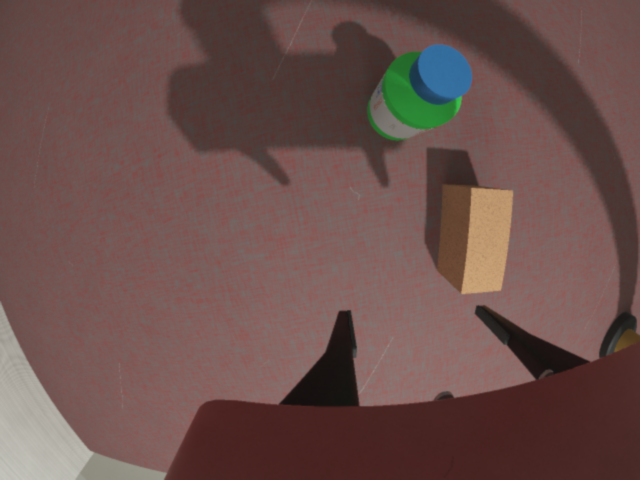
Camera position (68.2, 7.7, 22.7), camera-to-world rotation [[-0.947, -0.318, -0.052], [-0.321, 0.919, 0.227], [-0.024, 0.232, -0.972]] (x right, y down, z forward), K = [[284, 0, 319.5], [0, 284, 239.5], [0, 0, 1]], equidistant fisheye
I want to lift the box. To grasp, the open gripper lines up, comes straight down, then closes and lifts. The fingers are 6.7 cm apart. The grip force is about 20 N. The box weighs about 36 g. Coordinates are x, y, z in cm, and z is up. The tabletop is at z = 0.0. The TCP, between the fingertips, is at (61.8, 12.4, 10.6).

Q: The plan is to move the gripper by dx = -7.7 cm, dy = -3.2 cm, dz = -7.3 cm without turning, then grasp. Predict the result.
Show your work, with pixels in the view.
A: Open fingertips: (450, 257) and (517, 257)
Their height above the table: 3.2 cm
Way in: clear.
The fingers overlap it by 2.0 cm from their tips.
Width at the pads: 3.7 cm
Once gripped, the pads press on it about 10° from head-on.
Weight: about 36 g
Center of mass: (472, 235), 1.7 cm horizontally from the middle of where it's gripped
The pads can hold that.
Answer: It's held firmly, and lifts cleanly.
